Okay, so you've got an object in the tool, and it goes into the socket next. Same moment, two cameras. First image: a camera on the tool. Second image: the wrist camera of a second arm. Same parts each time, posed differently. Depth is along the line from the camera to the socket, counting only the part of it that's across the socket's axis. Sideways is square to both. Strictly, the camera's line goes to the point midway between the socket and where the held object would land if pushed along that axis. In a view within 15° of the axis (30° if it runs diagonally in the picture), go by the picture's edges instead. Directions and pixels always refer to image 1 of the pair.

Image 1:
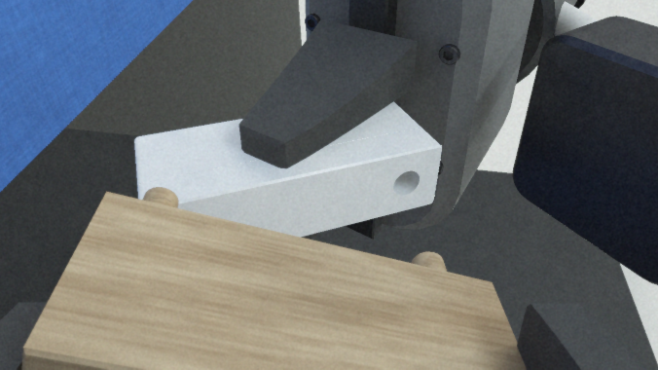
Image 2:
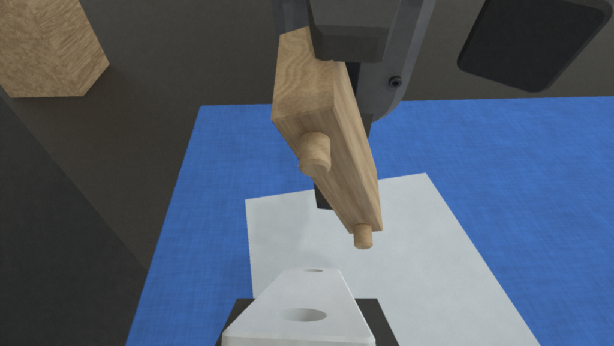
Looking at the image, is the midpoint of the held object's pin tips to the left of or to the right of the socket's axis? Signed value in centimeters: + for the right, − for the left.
-0.28
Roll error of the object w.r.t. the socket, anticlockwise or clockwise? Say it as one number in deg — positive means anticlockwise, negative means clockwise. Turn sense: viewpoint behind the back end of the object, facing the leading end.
-18
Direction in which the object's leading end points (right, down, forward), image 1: [0.00, -0.48, 0.88]
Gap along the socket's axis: 1.34 cm

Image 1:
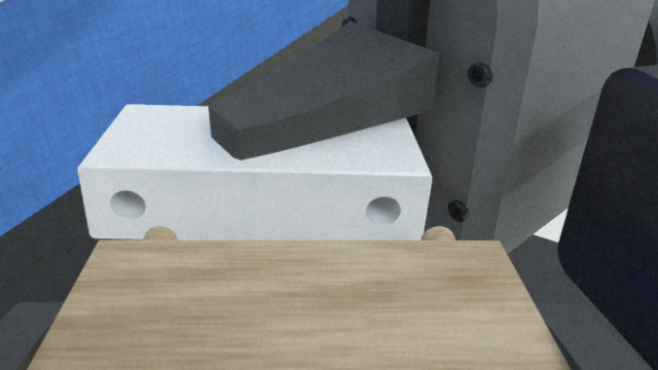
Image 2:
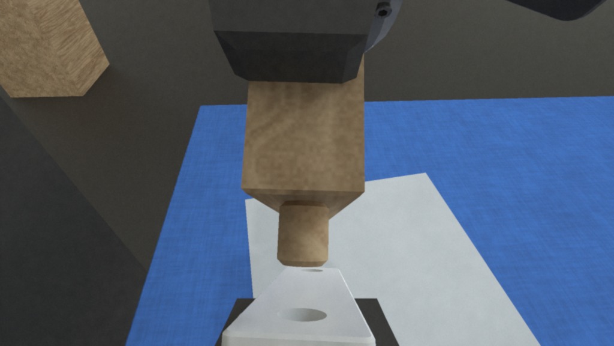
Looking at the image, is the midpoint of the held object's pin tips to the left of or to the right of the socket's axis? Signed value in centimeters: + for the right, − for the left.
0.77
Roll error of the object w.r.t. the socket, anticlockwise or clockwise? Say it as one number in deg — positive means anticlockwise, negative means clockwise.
2
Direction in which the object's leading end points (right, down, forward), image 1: [0.00, -0.40, 0.92]
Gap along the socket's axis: 0.68 cm

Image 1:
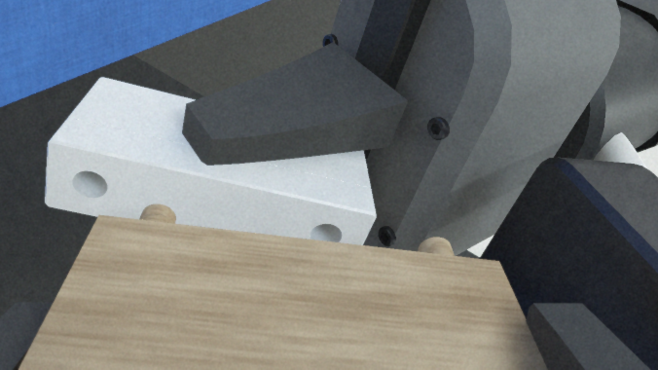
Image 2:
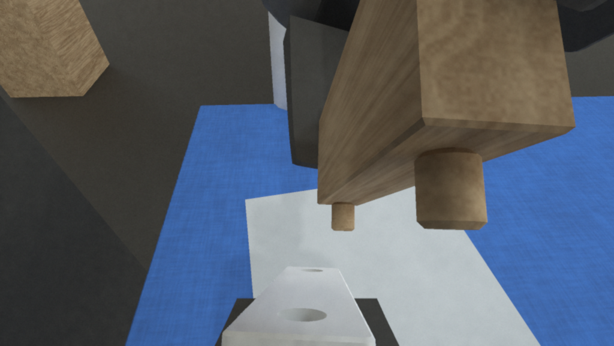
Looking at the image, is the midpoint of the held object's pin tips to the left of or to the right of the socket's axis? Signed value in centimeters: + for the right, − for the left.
1.57
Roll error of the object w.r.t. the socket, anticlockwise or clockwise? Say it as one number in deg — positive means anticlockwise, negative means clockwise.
7
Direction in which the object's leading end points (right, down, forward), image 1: [0.00, -0.48, 0.88]
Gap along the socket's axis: 1.08 cm

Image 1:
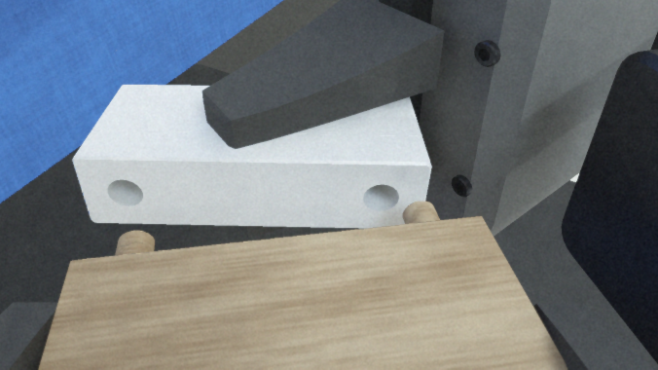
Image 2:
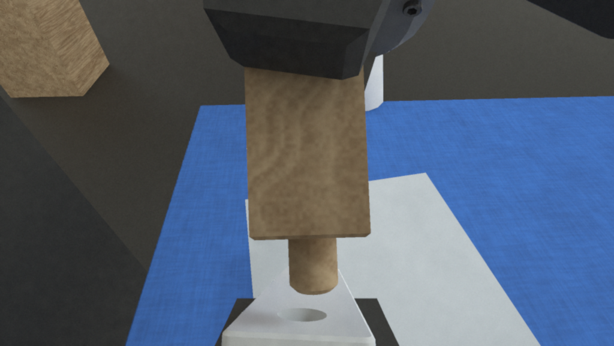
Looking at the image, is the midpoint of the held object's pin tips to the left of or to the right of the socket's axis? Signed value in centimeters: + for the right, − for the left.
0.54
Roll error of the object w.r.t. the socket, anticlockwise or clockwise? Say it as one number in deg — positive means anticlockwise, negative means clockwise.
0
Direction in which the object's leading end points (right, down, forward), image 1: [-0.14, -0.56, 0.81]
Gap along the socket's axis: 0.77 cm

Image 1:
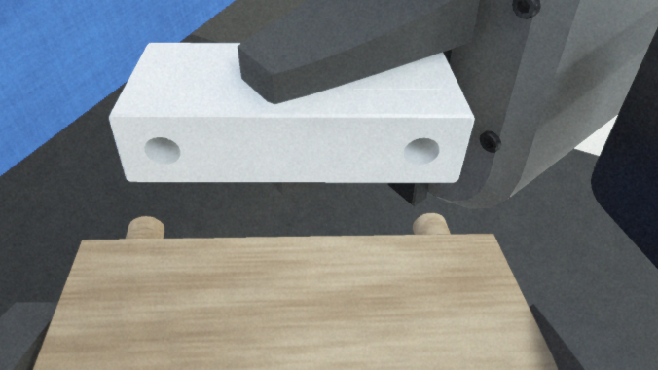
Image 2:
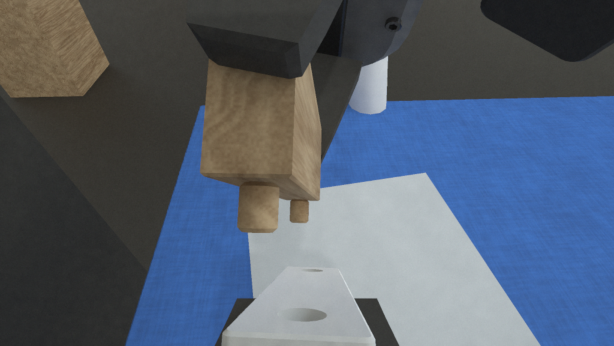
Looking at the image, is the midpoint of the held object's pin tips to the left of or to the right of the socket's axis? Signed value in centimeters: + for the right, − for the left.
0.01
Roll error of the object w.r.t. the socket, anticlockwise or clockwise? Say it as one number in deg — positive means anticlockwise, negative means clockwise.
-3
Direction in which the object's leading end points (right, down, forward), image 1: [-0.06, -0.57, 0.82]
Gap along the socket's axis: 1.14 cm

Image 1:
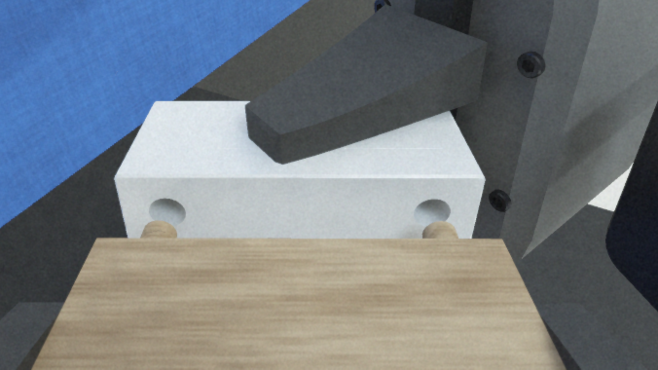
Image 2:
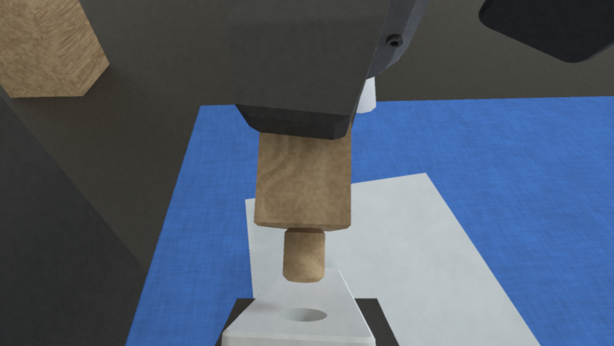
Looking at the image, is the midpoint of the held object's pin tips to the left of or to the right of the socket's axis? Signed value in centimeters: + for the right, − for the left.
0.00
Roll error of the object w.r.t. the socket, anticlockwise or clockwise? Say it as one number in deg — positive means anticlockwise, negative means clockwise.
0
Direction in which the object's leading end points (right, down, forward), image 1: [0.00, -0.48, 0.88]
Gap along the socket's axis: 0.41 cm
